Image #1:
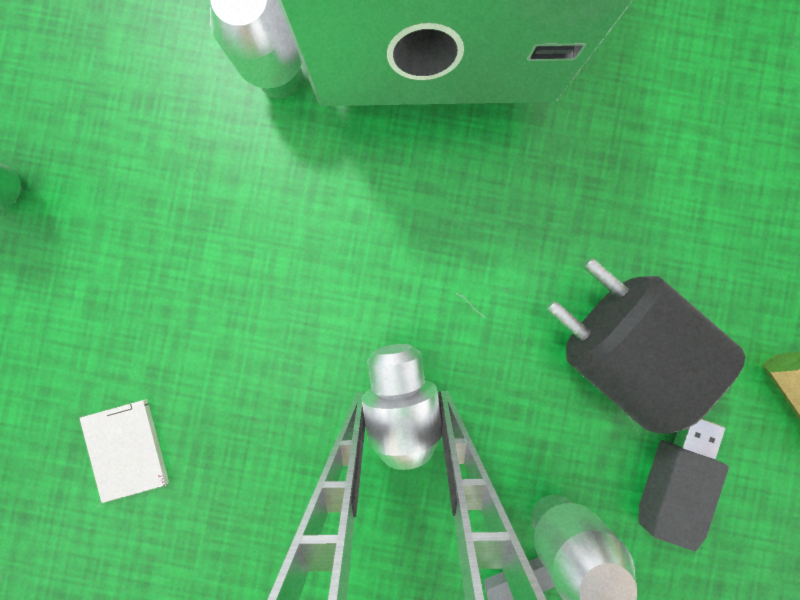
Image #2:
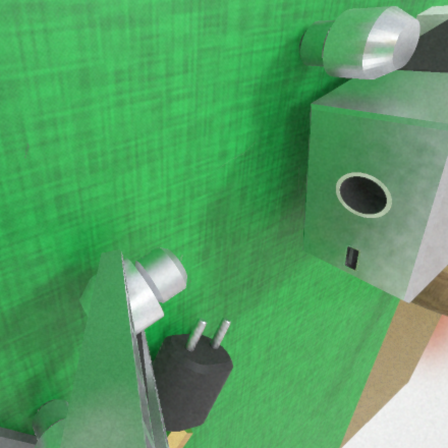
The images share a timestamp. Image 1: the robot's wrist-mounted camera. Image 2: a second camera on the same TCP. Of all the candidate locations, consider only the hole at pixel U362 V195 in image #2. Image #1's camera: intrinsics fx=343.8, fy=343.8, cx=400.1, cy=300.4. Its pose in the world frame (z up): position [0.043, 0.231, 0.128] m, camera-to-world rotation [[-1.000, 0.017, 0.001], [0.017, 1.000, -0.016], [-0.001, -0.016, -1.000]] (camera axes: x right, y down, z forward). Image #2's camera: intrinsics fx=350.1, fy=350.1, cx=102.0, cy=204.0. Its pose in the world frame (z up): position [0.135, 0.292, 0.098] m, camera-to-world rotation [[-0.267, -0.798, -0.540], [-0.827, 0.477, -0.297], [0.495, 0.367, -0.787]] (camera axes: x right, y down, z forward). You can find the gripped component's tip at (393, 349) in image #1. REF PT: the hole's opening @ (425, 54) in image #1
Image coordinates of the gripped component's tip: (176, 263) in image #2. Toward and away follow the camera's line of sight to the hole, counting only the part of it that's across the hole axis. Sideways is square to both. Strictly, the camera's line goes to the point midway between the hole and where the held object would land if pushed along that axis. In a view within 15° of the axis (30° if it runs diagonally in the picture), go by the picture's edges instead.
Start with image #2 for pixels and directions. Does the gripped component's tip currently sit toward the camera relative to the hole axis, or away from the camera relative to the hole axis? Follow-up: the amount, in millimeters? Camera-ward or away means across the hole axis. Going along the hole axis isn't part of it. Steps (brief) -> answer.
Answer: Image #2: tip at (176, 263), hole at (362, 195)
Image #1: tip at (393, 349), hole at (425, 54)
Let g be the gap along the axis, d the offset away from image #2's camera, and s the offset downward in image #2
s ≈ -19.1 mm
In image #2 it looks 53.4 mm out along the axis: 0.67 g + 0.74 d + 0.06 s = 53.4
In image #1 it looks -11.5 mm across the axis (right is positive): 0.76 d + 0.65 s = -11.5
Solving: g = 80.1 mm, d = 1.2 mm
Final answer: away, 1.2 mm
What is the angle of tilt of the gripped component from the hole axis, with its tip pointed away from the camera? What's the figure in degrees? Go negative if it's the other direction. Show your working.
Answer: Tip at (176, 263)
10 mm back along its center line: (152, 279)
If it were straight, that would be at (154, 279)
The difference has a component of 1.5 px away from the camera
At about 0.93 px/mm, that's 1.5 / 0.93 = 1.6 mm
Its rear end leans asin(1.6 / 10) = 9° that way, so its tip points toward the camera
Final answer: -9
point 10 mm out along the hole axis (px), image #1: (425, 91)
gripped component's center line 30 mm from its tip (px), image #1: (406, 440)
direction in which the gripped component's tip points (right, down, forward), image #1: [-0.13, -0.99, -0.11]
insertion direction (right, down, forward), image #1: [-0.02, -1.00, 0.02]
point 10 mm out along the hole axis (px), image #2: (346, 207)
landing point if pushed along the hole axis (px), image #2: (323, 162)
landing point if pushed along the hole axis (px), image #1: (388, 93)
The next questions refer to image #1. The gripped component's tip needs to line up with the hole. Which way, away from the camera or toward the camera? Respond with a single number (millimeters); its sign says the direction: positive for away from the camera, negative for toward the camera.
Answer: -15.9
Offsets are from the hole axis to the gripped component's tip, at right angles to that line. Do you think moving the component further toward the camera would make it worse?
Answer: No
